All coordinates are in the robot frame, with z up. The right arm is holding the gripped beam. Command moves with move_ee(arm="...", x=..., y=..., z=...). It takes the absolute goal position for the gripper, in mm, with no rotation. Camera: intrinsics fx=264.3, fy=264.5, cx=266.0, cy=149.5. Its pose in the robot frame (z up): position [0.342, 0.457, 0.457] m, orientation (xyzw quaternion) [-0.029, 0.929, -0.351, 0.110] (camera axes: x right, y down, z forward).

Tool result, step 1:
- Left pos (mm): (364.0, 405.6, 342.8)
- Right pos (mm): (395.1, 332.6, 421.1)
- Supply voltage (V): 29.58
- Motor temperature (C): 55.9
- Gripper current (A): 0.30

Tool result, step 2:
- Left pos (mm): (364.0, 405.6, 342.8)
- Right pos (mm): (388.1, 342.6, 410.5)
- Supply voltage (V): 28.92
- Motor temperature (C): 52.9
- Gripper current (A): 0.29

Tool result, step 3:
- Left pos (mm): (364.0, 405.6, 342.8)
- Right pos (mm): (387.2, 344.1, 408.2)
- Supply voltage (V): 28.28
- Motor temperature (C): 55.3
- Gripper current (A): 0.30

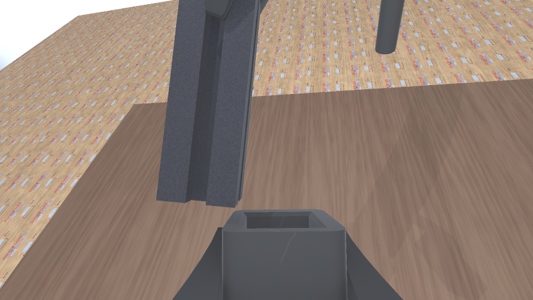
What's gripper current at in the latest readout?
0.30 A
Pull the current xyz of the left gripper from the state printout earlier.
(364.0, 405.6, 342.8)
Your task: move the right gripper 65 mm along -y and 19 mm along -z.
move_ee(arm="right", x=387.2, y=279.1, z=389.2)
